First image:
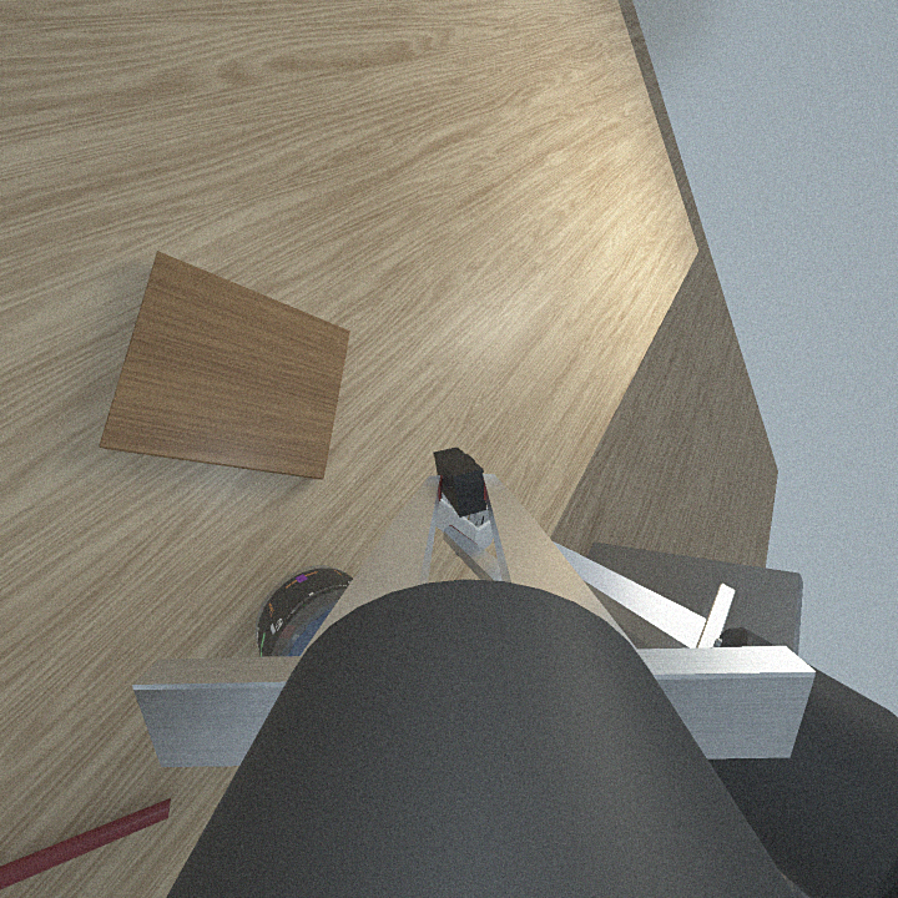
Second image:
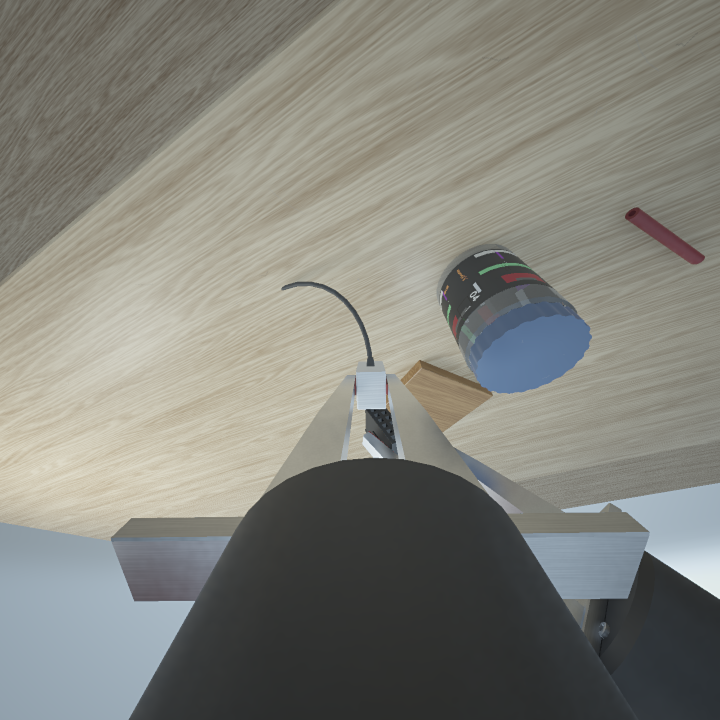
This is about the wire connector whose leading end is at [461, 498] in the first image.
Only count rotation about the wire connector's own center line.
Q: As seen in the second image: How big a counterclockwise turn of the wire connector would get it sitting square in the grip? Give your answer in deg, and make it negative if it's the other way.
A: 18
